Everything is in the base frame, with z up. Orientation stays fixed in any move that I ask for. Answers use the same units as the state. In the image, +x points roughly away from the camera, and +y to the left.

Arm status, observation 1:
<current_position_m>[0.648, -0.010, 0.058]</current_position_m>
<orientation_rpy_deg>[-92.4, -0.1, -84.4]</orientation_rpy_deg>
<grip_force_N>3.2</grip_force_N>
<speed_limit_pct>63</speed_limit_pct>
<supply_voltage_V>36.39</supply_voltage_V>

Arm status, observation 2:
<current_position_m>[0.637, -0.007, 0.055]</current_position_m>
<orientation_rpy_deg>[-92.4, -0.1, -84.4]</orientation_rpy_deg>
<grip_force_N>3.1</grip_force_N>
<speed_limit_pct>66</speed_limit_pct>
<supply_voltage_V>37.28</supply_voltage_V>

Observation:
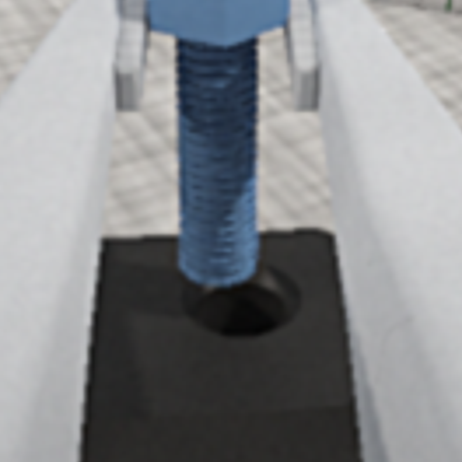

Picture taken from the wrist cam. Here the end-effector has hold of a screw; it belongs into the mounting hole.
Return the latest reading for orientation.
[-92.4, -0.1, -84.4]
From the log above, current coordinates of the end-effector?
[0.637, -0.007, 0.055]
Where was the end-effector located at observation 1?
[0.648, -0.010, 0.058]
